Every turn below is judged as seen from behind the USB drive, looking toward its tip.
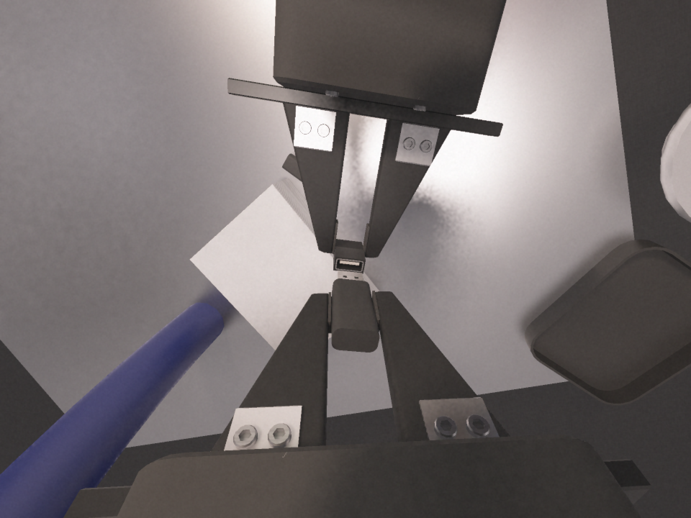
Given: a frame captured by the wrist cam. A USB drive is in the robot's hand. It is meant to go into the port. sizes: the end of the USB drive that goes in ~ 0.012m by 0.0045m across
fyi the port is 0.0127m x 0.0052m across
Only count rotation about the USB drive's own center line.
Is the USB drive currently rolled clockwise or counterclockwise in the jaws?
Clockwise

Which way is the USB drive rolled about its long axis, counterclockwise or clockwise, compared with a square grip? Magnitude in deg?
9 degrees clockwise
